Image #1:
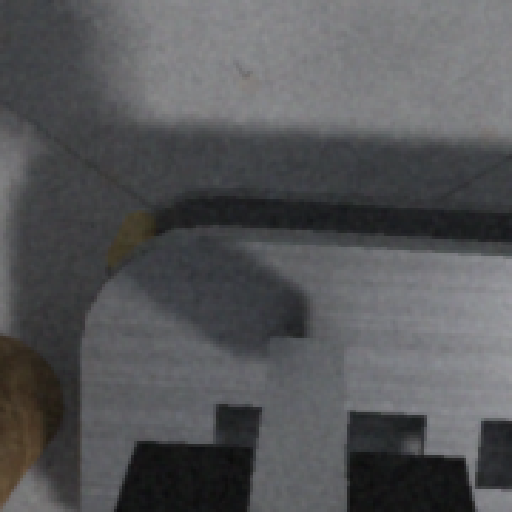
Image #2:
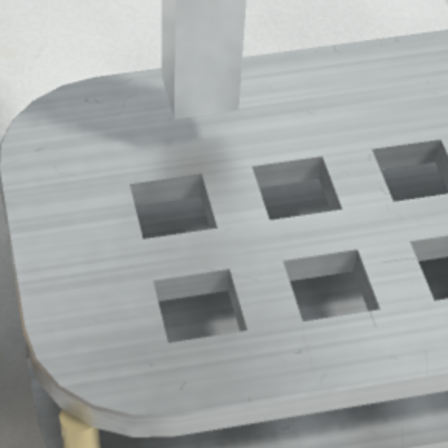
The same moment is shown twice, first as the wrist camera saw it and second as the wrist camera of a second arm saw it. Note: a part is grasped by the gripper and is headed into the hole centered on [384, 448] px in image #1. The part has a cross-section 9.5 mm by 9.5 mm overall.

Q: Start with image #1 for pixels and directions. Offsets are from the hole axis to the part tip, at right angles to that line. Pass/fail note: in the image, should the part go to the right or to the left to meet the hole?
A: To the right
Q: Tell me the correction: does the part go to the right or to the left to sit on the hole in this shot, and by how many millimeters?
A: To the right, 10.5 millimeters
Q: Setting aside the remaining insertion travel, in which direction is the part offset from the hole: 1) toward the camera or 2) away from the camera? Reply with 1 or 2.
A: 1
